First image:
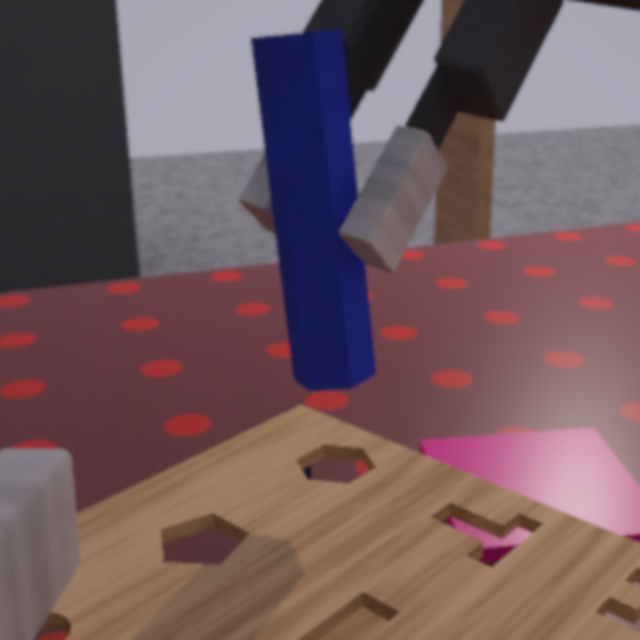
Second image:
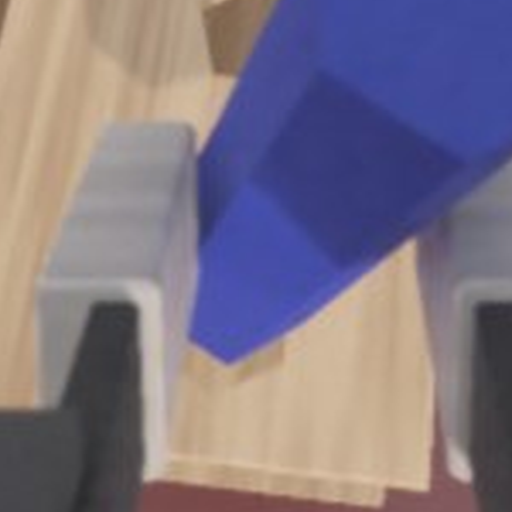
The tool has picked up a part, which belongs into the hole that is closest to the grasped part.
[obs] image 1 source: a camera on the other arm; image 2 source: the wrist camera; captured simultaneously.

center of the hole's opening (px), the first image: (335, 463)
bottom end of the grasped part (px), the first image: (334, 376)
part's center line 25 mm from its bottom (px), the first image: (324, 283)
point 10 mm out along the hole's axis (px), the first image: (335, 430)
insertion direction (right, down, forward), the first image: [-0.01, 0.94, 0.35]
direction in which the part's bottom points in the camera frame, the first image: [0.09, 0.96, 0.27]
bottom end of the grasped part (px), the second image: (230, 277)
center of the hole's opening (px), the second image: (221, 316)
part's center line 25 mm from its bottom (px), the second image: (270, 229)
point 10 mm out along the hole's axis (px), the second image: (224, 302)
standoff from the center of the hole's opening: 25.5 mm
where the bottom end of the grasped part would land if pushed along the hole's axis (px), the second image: (222, 316)
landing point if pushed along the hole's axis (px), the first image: (335, 463)
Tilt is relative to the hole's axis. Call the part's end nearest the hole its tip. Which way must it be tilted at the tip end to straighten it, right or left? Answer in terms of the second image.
right
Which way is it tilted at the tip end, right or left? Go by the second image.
left
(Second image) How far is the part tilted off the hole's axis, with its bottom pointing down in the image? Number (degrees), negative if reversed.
0
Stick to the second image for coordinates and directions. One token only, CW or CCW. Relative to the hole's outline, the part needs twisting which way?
CW
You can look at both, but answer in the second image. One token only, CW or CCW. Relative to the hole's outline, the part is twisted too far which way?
CCW
